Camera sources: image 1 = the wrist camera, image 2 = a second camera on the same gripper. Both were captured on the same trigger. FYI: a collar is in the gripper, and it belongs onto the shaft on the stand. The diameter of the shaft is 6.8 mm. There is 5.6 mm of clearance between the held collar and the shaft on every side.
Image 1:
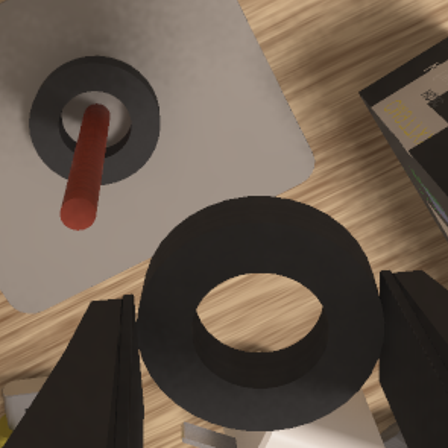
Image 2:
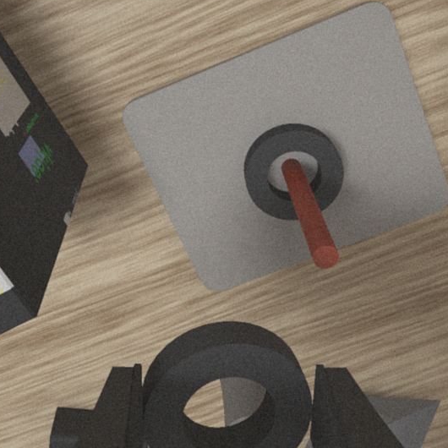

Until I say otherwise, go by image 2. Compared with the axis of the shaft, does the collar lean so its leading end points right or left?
Left
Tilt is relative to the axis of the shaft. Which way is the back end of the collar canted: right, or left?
It's canted right.
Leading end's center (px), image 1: (259,299)
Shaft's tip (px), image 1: (78,214)
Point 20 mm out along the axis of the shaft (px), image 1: (67,267)
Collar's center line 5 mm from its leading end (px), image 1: (259,320)
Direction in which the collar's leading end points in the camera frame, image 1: [0.01, -0.33, 0.94]
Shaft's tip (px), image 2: (325,257)
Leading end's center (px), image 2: (222,390)
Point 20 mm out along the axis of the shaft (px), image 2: (343,303)
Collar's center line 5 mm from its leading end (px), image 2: (226,408)
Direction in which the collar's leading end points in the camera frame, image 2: [-0.11, -0.30, 0.95]
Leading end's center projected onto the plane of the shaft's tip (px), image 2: (213,273)
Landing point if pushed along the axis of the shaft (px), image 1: (229,178)
